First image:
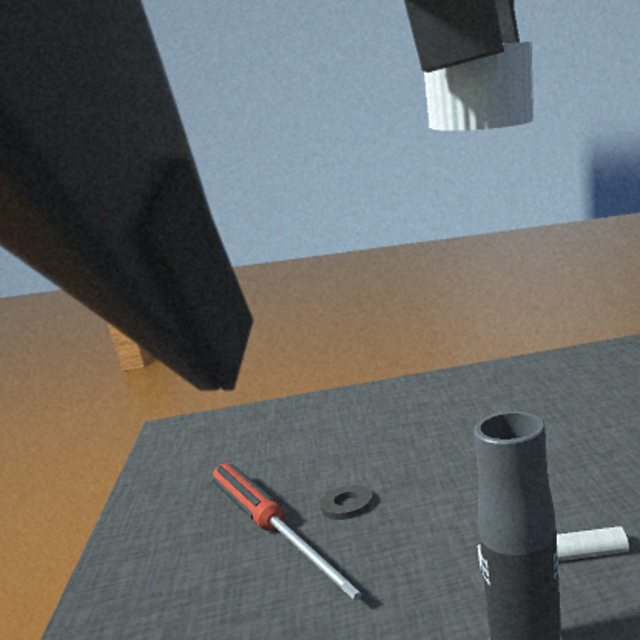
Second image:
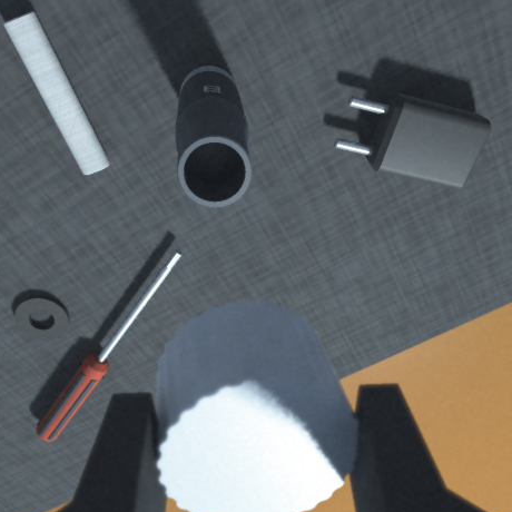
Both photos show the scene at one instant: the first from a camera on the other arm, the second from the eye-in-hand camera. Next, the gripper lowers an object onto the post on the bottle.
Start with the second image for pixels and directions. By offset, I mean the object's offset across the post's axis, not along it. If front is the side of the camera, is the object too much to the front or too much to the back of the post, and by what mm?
Too much to the back, 1 mm.
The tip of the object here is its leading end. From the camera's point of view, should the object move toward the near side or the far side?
Toward the near side.
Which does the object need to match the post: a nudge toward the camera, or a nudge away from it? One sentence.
It needs a nudge toward the camera.
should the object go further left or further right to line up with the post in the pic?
further left
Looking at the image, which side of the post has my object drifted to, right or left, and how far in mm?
Right, 2 mm
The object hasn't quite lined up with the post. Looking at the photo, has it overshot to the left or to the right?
It has overshot to the right.
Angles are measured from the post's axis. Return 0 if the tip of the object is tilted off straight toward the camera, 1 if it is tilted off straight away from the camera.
1
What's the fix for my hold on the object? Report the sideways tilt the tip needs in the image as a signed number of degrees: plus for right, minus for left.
4°
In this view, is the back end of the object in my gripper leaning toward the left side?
No
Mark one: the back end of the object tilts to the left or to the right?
right
